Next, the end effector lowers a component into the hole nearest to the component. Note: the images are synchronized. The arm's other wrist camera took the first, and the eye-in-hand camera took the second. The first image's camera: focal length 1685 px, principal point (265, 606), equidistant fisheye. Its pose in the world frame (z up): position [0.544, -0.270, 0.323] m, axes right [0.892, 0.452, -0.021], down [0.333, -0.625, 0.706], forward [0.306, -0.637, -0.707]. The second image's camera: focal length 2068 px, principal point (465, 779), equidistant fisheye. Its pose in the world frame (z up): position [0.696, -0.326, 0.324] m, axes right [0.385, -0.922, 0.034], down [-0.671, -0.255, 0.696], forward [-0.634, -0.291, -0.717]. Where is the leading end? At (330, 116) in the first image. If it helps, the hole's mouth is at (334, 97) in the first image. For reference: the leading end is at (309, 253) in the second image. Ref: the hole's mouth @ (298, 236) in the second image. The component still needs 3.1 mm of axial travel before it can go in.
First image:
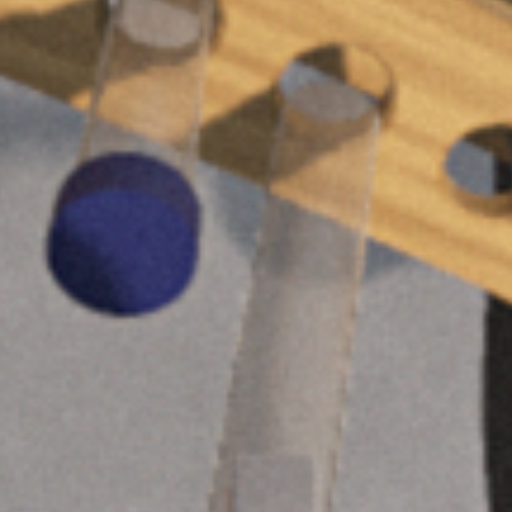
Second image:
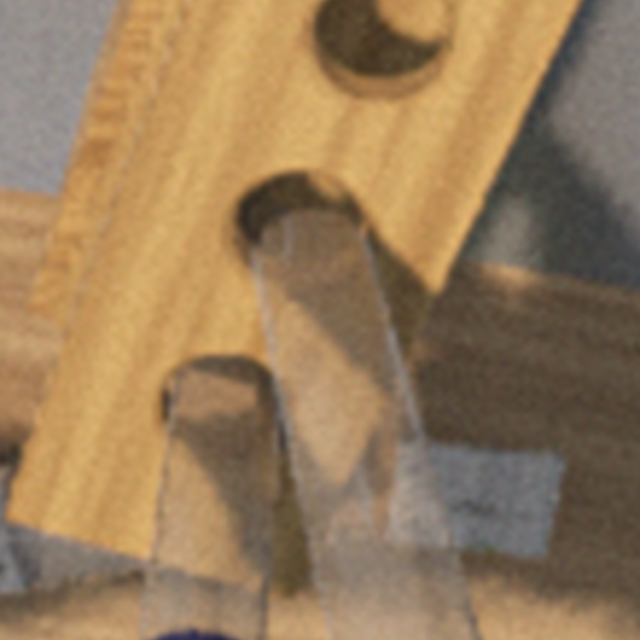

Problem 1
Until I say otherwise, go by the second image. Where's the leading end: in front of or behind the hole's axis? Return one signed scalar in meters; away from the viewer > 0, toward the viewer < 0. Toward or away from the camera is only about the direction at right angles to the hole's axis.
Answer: +0.0003
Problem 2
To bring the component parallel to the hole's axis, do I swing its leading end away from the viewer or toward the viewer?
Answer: Away
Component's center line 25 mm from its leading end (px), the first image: (310, 246)
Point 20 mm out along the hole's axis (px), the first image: (336, 176)
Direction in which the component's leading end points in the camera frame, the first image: [0.12, -0.80, 0.59]
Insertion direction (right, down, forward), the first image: [0.02, -0.71, 0.71]
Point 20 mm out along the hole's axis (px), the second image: (292, 335)
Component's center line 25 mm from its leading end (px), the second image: (345, 399)
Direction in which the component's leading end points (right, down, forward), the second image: [-0.19, -0.74, 0.64]
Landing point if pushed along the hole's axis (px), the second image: (310, 239)
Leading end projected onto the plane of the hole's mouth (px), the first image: (329, 105)
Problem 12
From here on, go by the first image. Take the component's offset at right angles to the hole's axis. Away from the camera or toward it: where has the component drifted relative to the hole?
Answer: Away from it
